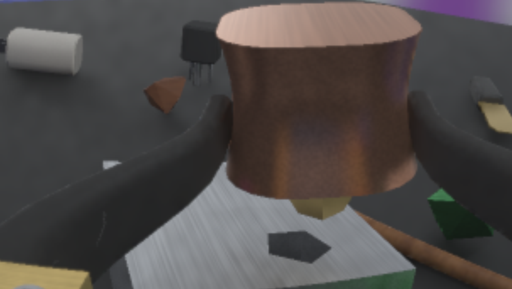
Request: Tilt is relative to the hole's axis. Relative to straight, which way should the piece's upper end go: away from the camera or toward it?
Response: Its upper end should go away from the camera.
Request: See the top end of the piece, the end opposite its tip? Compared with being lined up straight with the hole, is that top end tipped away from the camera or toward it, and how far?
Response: Toward the camera, 5 degrees.
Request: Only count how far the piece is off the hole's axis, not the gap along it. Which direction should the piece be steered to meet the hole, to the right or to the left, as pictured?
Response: It should be steered to the left.
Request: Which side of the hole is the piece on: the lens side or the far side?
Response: the far side
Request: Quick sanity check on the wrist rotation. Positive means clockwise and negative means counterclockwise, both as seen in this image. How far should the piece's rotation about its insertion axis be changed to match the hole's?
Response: -20°
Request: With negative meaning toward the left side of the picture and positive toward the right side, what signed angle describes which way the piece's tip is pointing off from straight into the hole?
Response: +9°
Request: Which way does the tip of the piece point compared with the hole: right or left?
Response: Right
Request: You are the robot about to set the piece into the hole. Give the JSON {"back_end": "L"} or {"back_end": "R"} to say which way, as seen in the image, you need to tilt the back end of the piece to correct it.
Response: {"back_end": "R"}
